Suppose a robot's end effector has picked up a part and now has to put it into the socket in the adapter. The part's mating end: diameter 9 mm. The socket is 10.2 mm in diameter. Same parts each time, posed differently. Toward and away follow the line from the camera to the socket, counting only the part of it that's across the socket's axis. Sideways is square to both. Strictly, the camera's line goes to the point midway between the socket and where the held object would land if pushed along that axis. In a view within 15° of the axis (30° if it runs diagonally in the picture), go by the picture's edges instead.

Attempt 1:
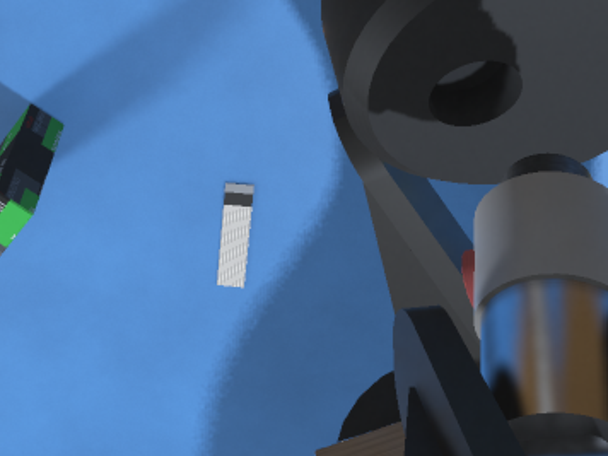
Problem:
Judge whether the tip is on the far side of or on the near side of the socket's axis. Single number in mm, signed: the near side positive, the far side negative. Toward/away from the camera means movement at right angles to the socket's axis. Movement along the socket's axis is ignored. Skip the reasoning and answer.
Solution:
-3.4
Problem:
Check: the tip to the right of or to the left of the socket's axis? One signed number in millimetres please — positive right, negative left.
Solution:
3.3
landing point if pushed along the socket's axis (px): (512, 102)

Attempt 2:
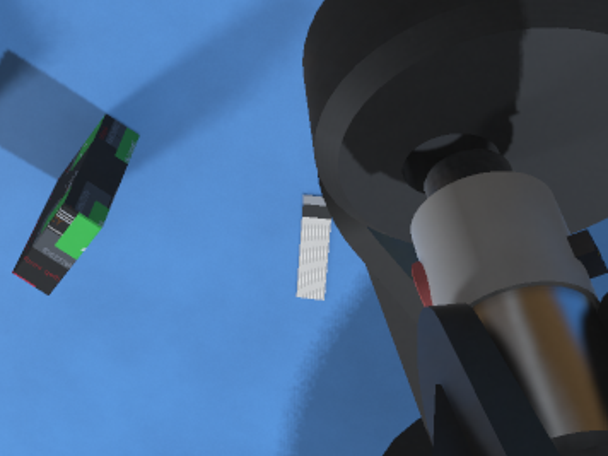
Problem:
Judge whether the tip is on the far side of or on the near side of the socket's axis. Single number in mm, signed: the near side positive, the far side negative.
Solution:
1.3
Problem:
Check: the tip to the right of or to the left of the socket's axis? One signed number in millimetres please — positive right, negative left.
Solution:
1.3
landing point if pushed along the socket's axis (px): (461, 155)

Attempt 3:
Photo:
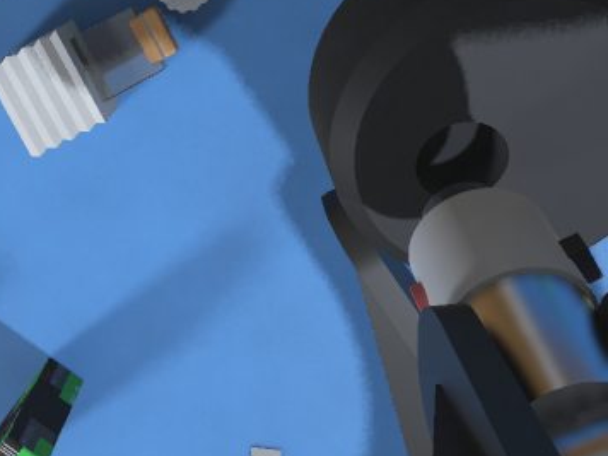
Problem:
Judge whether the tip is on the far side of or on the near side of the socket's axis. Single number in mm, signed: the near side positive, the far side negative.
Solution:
-2.0
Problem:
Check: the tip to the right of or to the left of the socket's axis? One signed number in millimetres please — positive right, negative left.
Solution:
-2.7
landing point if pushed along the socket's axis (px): (446, 185)

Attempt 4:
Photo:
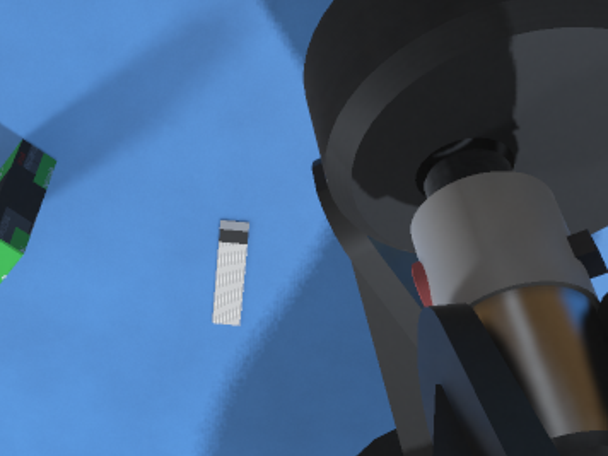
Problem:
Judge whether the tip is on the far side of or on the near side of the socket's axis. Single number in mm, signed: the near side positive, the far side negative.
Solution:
0.0
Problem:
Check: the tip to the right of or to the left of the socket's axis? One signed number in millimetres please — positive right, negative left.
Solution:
0.0
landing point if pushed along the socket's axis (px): (464, 171)

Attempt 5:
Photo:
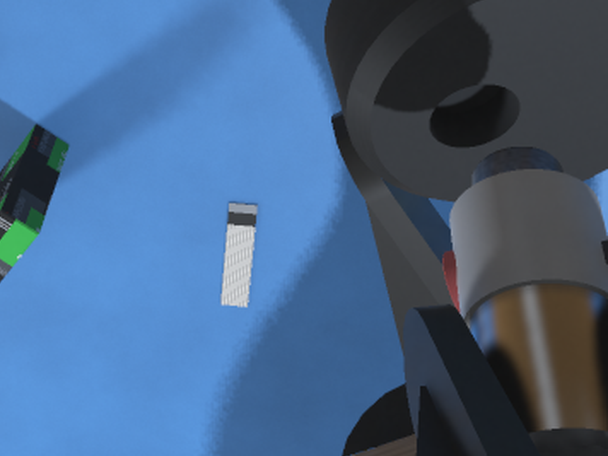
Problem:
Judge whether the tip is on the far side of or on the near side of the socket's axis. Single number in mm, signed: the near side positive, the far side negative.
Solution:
3.6
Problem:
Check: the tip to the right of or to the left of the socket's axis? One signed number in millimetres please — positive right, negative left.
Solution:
1.8
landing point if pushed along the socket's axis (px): (482, 91)

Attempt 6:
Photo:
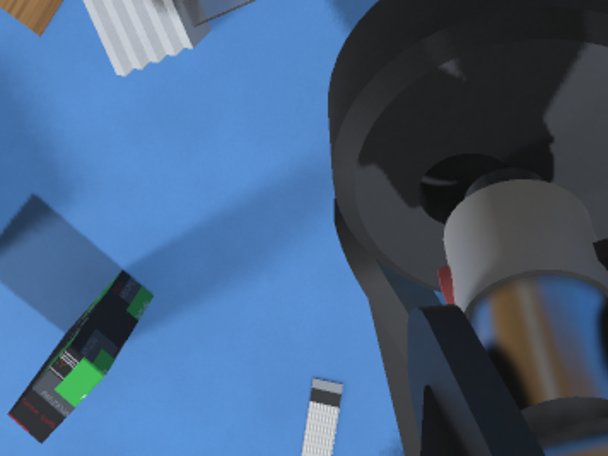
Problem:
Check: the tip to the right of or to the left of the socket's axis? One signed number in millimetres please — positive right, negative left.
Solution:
3.8
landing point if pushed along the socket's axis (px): (504, 188)

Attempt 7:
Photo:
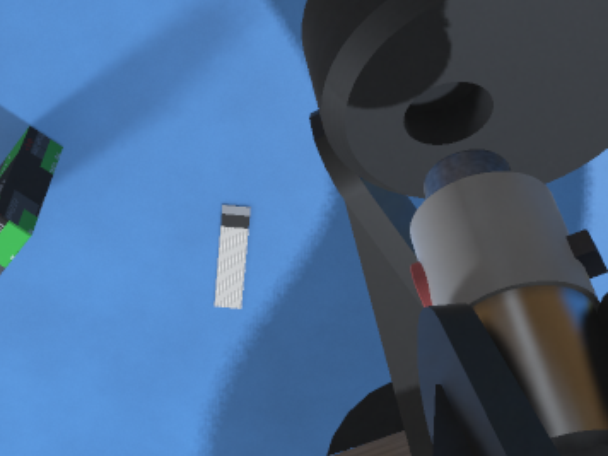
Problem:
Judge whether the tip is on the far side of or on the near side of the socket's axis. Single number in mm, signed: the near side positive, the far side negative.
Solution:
4.6
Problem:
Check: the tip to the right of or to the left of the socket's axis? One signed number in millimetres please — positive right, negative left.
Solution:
-0.6
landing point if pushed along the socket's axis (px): (433, 90)

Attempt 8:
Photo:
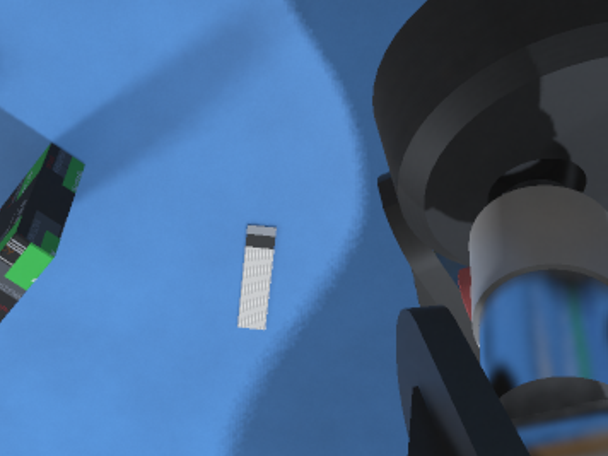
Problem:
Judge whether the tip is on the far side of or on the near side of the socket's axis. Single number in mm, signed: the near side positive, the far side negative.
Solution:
-1.4
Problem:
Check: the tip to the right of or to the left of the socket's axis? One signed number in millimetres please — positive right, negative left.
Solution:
-0.6
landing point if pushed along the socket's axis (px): (533, 200)
